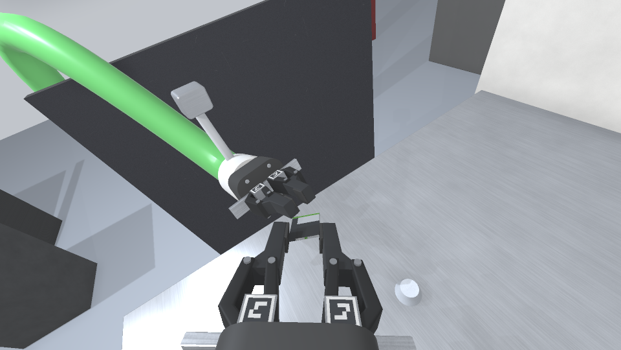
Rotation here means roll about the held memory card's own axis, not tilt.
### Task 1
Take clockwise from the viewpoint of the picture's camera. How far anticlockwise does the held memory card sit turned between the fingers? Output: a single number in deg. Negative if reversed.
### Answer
14
